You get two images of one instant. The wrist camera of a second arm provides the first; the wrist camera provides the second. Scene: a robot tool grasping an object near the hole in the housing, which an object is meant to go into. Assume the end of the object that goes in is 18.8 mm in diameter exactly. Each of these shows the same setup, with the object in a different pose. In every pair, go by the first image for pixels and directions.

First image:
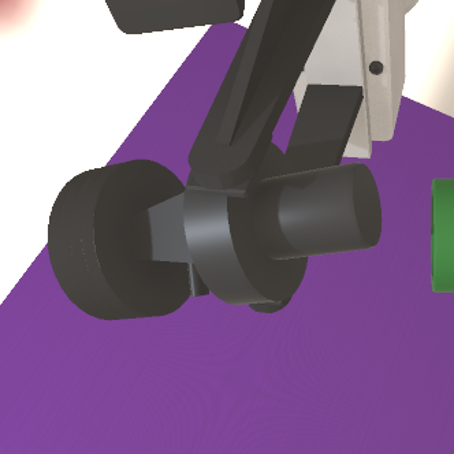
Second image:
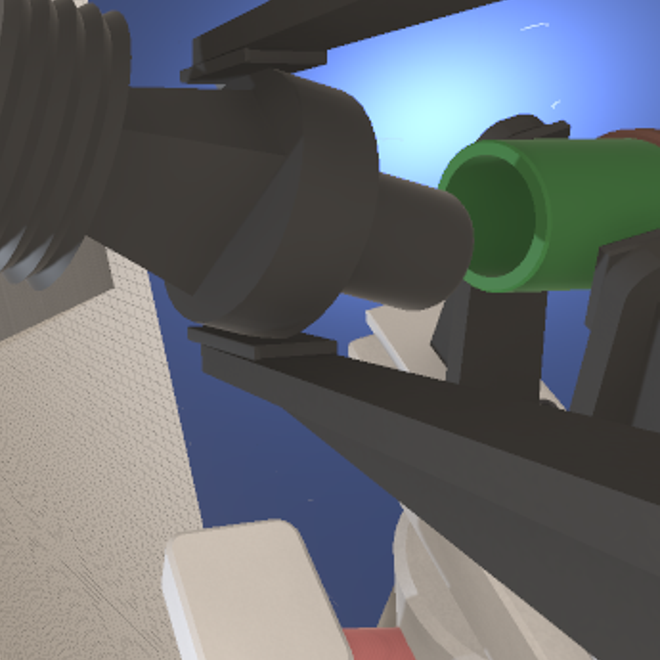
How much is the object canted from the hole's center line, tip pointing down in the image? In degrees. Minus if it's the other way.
-7
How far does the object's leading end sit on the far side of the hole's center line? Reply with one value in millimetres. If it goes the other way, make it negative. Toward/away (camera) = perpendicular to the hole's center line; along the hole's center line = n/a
-1.0
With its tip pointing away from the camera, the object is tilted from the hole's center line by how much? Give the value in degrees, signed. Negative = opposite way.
-14
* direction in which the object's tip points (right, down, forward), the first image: [0.92, -0.13, -0.38]
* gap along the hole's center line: 13.5 mm

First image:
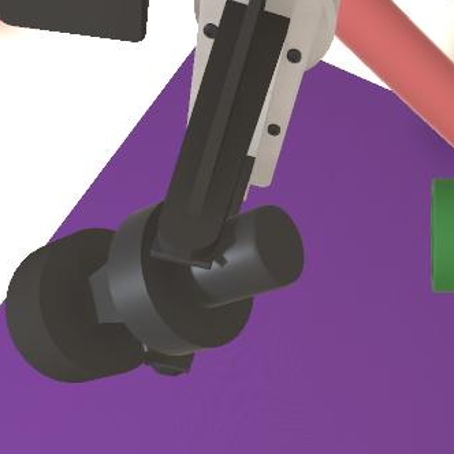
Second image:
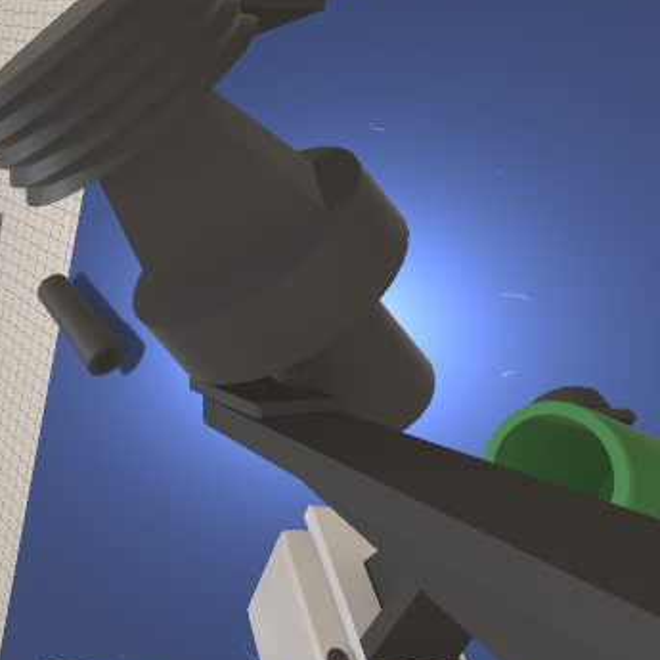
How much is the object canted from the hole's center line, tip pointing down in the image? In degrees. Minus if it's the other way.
-15
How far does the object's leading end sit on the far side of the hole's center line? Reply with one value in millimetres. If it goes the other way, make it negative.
0.1
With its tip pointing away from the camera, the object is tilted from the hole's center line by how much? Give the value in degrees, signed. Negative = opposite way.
-21
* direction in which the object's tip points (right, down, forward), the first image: [0.84, -0.27, -0.46]
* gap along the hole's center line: 32.8 mm

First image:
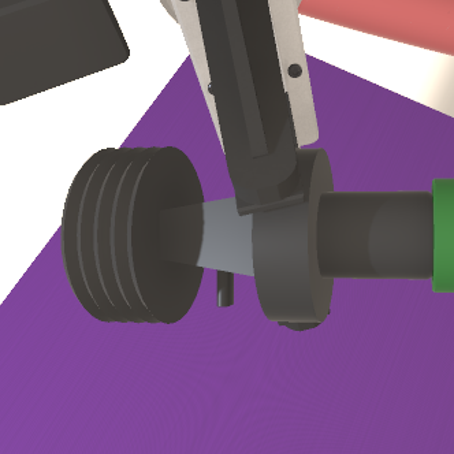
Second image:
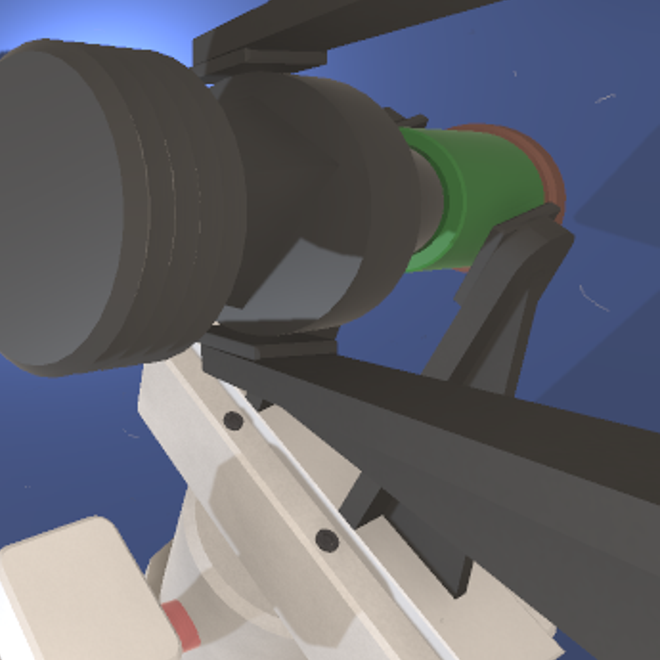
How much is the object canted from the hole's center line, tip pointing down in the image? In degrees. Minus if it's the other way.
0
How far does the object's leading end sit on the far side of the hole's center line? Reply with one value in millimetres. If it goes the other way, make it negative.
-0.1
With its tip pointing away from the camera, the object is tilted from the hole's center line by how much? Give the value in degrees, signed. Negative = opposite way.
0
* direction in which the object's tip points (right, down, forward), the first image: [0.99, 0.00, -0.14]
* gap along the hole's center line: 0.2 mm

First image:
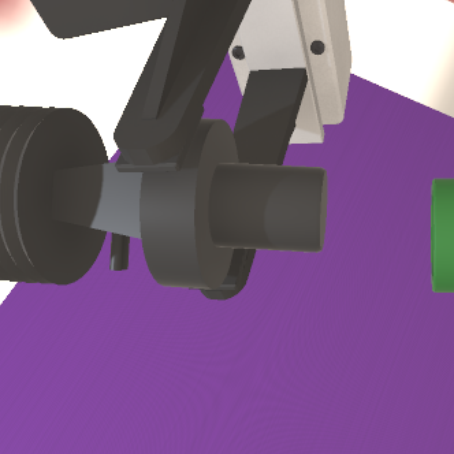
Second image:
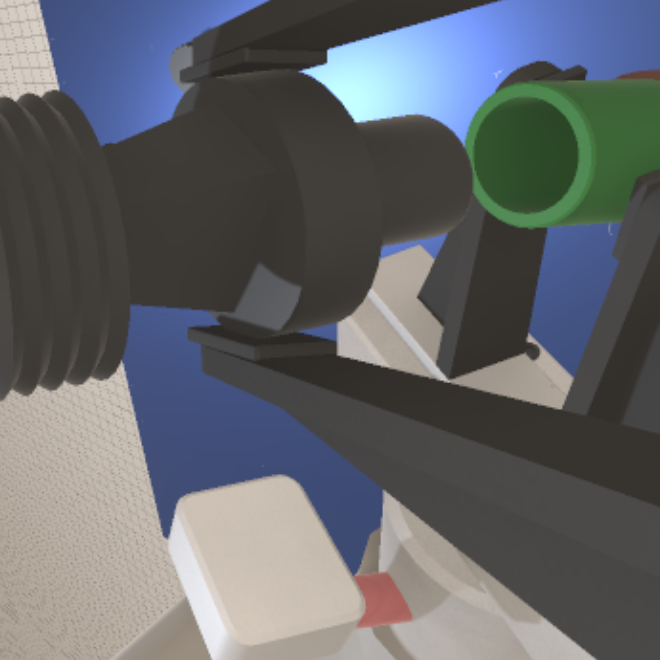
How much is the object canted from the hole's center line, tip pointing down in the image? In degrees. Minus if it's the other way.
3
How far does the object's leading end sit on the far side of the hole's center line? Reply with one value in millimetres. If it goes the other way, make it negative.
1.4
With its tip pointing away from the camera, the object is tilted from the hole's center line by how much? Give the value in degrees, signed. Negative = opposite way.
5
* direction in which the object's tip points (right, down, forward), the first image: [1.00, 0.05, -0.06]
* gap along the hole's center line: 23.4 mm

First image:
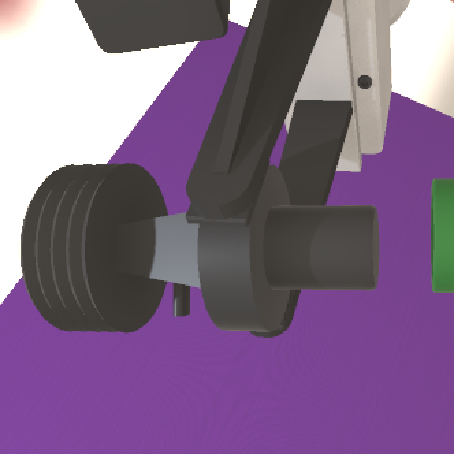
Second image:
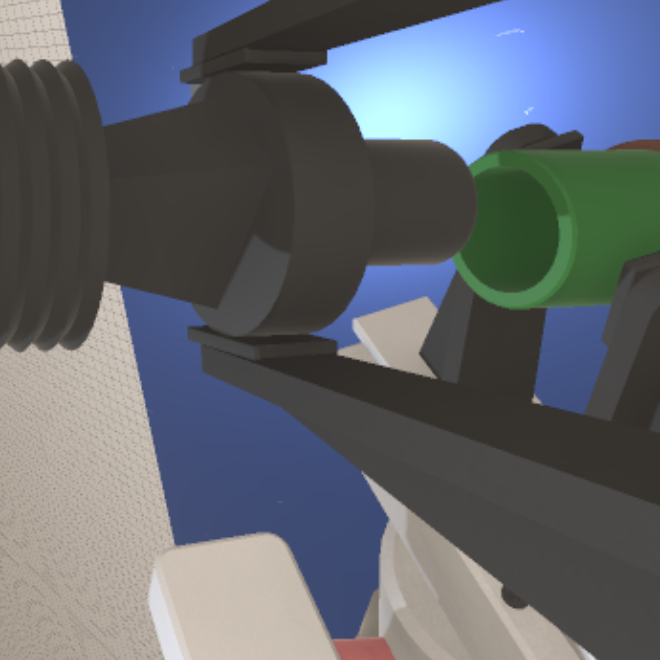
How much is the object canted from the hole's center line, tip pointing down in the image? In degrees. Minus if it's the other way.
0
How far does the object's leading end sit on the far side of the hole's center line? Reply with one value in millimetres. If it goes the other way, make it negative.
3.4
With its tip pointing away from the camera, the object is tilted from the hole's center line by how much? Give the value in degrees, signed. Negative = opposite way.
-1
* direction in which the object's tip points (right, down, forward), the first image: [0.99, -0.01, -0.15]
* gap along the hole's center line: 12.1 mm

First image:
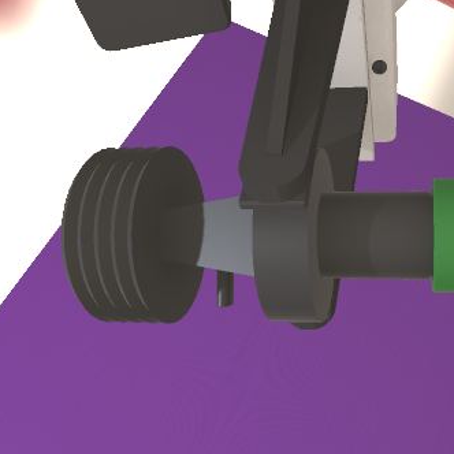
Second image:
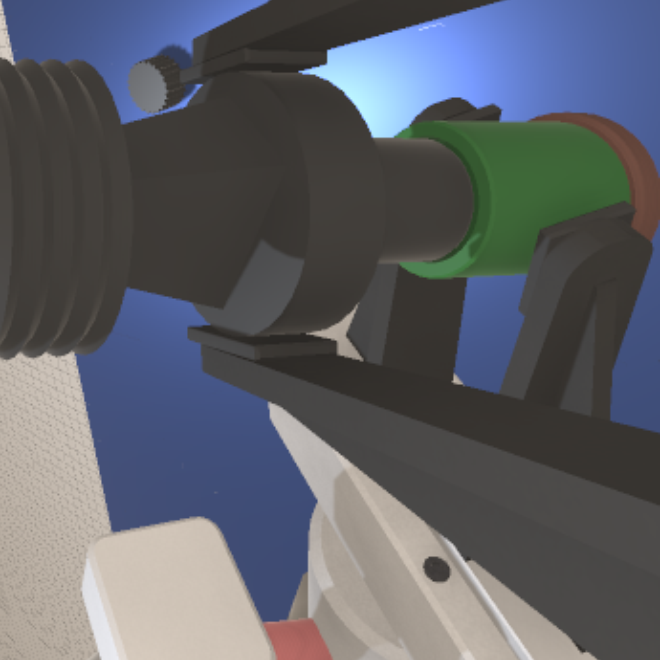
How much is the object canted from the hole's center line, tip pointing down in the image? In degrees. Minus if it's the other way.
0
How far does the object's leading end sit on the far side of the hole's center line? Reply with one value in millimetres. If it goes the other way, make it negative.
0.0
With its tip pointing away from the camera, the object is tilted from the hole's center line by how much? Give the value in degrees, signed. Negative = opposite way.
0
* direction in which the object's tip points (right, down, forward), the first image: [0.99, 0.00, -0.14]
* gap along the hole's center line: 0.2 mm
